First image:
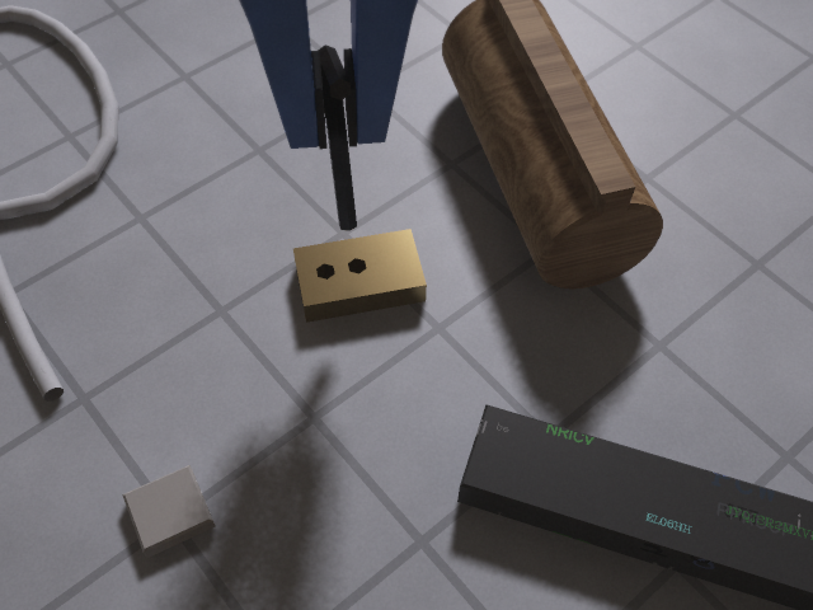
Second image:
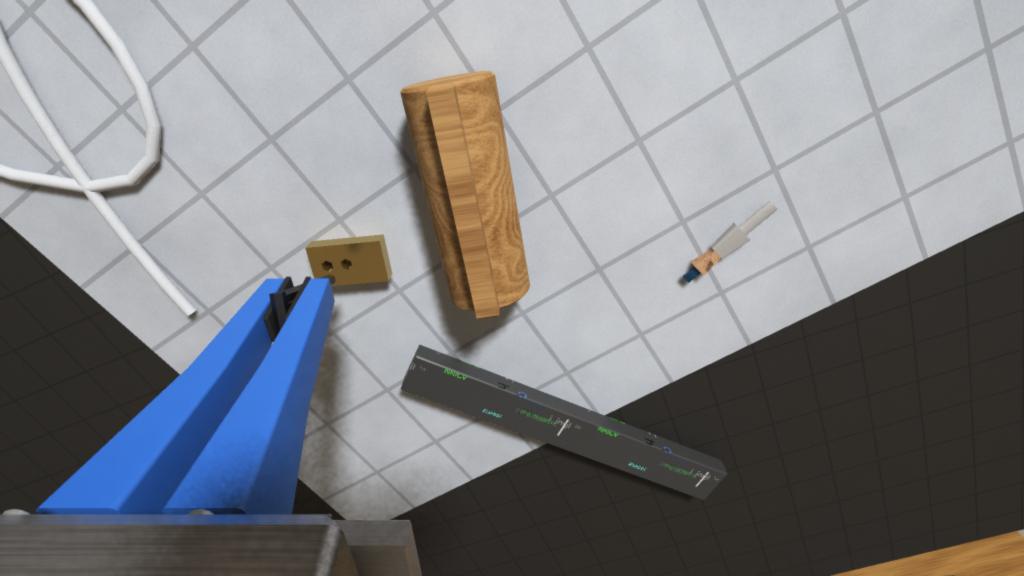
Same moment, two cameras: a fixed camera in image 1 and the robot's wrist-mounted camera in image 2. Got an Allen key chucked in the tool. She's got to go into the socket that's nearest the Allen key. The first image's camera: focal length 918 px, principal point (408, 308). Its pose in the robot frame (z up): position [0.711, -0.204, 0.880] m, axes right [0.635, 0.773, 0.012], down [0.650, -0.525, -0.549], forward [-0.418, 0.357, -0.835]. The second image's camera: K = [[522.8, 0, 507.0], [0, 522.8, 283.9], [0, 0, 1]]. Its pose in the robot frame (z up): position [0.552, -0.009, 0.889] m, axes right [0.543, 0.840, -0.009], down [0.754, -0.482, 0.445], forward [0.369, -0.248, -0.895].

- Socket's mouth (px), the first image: (357, 266)
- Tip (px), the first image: (348, 226)
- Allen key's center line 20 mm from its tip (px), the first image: (339, 157)
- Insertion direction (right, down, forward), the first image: [-0.01, 0.55, 0.84]
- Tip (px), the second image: (330, 280)
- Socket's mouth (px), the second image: (346, 264)
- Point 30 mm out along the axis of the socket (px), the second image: (324, 296)
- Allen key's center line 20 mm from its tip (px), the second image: (310, 287)
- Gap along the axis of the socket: 17 mm
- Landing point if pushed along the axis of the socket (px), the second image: (342, 263)
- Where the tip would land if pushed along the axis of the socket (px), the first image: (350, 265)
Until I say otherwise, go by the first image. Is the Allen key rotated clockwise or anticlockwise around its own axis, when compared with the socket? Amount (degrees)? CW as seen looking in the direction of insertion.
1° anticlockwise
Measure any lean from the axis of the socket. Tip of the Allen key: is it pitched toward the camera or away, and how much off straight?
Toward, 18°
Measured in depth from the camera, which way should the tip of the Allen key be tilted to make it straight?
Away from the camera
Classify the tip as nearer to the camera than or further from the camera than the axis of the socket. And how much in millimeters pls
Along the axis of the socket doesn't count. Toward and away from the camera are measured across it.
0 mm
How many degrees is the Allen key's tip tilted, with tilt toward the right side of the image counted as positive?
2°
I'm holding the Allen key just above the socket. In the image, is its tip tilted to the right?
Yes
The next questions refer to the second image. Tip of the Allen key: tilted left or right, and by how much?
Right by 2°
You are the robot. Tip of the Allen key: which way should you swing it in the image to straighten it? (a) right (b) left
b
